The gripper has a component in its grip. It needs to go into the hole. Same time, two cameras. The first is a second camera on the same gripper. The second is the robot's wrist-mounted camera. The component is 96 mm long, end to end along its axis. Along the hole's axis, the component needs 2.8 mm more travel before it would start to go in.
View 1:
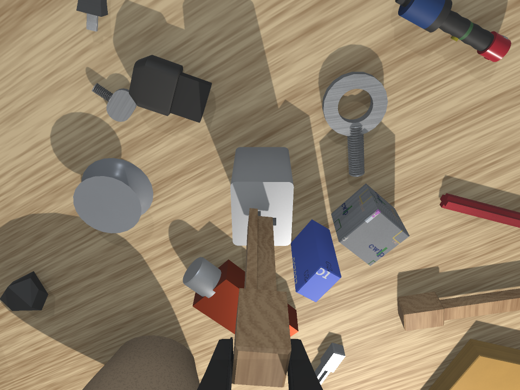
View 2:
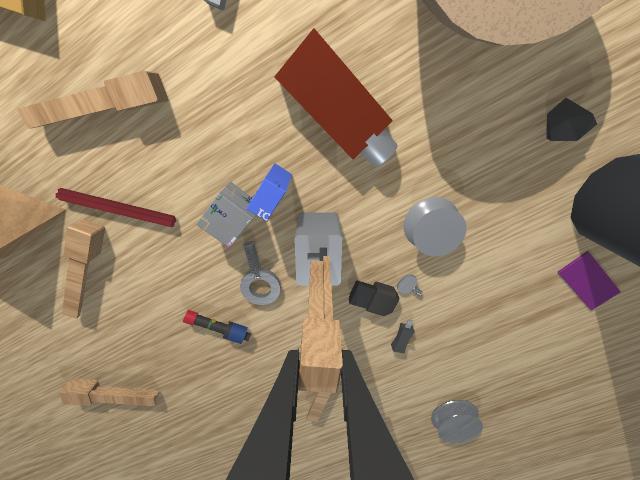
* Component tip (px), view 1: (260,218)
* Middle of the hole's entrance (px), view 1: (263,221)
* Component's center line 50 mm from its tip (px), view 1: (260,278)
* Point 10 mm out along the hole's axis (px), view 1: (263,232)
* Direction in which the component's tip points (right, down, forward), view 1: [0.00, -0.46, 0.89]
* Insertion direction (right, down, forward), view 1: [0.01, -0.50, 0.87]
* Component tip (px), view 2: (319,262)
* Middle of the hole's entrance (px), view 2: (317,256)
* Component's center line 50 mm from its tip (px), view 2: (319,309)
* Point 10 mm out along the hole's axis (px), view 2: (317,263)
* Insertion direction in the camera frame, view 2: [-0.01, -0.43, 0.90]
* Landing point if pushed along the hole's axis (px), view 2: (319,260)
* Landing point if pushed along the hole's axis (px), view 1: (260,215)
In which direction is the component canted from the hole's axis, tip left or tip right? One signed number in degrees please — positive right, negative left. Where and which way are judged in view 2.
0
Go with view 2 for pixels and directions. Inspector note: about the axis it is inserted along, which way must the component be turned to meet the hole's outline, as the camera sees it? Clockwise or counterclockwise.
counterclockwise
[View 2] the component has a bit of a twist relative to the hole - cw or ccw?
cw
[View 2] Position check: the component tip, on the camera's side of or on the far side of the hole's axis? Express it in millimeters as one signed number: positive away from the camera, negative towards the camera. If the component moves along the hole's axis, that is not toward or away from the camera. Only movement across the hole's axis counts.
3.9
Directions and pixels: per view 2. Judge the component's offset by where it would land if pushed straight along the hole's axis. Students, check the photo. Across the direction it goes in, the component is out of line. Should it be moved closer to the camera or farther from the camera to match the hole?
Closer
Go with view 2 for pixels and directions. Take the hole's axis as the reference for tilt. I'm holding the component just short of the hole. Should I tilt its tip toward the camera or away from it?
Away from the camera.
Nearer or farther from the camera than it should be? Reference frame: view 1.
nearer
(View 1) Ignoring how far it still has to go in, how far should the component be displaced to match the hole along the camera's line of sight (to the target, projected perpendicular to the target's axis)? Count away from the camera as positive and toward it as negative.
+3.9 mm
